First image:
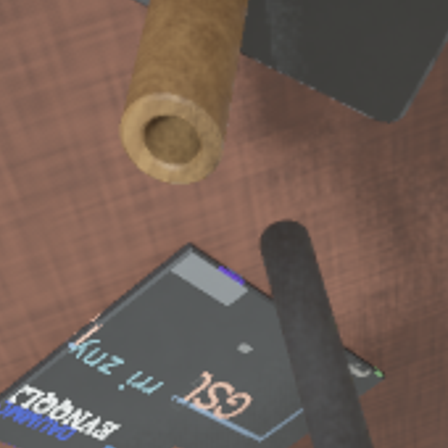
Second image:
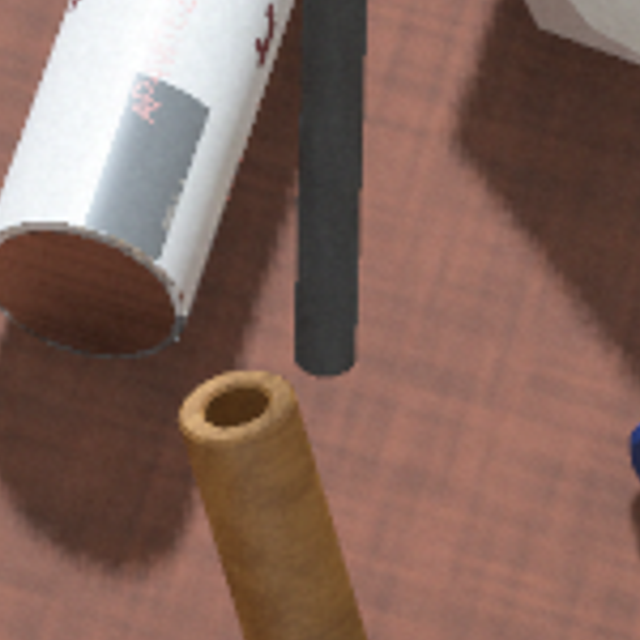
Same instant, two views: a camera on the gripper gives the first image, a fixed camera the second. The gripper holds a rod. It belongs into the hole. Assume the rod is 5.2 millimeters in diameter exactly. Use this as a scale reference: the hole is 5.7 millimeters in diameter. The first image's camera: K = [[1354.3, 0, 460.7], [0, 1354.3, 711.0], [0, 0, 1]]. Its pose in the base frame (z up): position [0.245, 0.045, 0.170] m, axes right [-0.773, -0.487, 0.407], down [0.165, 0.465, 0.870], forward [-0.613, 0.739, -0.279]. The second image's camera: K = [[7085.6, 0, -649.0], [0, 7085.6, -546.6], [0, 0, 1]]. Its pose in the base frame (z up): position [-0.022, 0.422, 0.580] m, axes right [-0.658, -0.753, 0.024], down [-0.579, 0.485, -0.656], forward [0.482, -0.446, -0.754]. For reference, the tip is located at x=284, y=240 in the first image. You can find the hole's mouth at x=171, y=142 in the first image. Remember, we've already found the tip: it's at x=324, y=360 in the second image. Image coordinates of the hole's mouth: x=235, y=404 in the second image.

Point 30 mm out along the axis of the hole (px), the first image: x=129, y=350
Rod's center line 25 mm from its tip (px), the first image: x=333, y=412
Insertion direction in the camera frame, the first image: [0.01, -0.84, 0.54]
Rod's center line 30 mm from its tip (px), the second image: x=332, y=74
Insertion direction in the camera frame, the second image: [0.29, 0.85, 0.43]
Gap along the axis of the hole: 9 mm
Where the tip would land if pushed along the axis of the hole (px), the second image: x=348, y=441
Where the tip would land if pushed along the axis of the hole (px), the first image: x=290, y=186
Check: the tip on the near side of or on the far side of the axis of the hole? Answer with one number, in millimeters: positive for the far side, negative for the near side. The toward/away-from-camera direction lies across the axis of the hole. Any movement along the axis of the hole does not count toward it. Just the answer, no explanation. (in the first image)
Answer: 2
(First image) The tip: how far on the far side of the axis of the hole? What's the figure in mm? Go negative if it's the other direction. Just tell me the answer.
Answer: 2
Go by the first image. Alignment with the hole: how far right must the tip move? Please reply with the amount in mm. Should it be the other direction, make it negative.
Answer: -12
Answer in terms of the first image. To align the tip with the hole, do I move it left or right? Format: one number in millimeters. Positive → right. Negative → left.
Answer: -12
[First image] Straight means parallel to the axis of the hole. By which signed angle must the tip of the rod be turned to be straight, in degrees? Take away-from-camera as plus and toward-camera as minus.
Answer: -5°
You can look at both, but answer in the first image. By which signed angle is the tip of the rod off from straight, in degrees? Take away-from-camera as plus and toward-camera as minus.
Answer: +5°
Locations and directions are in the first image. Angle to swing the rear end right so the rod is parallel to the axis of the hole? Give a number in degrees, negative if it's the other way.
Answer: -14
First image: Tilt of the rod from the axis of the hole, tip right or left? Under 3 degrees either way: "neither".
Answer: Left
